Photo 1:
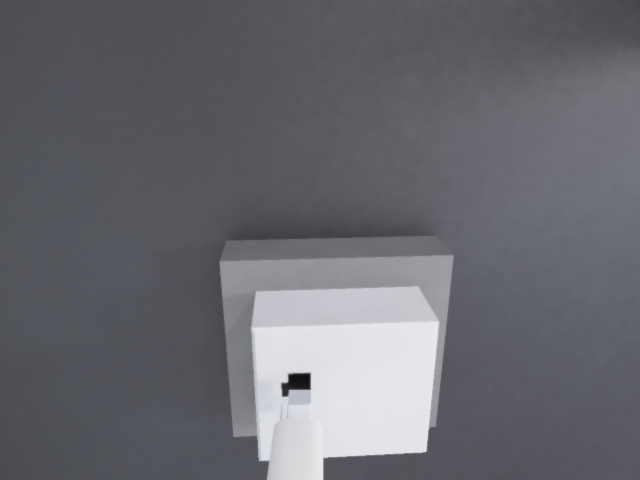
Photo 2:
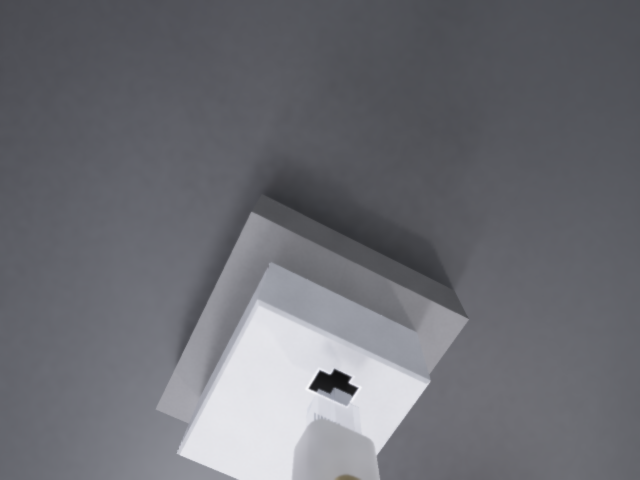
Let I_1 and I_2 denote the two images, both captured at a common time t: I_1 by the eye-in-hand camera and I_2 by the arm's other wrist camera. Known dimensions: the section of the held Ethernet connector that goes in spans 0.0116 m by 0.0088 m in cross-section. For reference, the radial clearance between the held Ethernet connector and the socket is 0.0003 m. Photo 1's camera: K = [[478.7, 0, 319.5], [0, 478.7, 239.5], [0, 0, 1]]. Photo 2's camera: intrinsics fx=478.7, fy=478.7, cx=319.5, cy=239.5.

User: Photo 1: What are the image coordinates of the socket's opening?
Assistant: (299, 389)

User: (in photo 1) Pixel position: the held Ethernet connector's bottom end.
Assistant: (300, 405)

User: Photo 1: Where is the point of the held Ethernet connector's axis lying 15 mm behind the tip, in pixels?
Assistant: (298, 441)

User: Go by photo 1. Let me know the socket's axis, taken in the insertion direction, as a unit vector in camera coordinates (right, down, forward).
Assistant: [-0.07, -0.35, 0.94]

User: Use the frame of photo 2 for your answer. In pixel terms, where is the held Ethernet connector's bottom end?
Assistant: (332, 407)

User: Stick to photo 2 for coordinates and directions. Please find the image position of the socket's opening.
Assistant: (333, 388)

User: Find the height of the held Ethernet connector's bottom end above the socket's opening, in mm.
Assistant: 8

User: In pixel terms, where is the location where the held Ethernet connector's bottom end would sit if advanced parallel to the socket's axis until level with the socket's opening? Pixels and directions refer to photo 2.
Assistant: (333, 388)

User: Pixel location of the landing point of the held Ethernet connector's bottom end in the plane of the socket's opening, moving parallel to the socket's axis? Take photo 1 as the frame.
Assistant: (299, 389)

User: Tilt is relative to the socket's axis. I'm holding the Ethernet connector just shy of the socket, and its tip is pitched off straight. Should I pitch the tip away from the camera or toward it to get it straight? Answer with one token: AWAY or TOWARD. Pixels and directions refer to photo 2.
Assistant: TOWARD

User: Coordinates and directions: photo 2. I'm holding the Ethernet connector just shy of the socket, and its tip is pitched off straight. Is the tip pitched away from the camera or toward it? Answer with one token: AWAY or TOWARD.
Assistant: AWAY

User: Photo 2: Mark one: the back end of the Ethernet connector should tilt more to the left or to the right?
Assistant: left

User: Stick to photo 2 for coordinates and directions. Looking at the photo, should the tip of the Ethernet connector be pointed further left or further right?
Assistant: It should be pointed further right.

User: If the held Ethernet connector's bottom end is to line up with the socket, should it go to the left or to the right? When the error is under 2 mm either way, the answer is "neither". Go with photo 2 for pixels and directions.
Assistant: neither

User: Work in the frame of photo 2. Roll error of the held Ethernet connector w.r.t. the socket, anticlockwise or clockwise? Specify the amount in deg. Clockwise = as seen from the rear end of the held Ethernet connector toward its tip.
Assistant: 0 deg
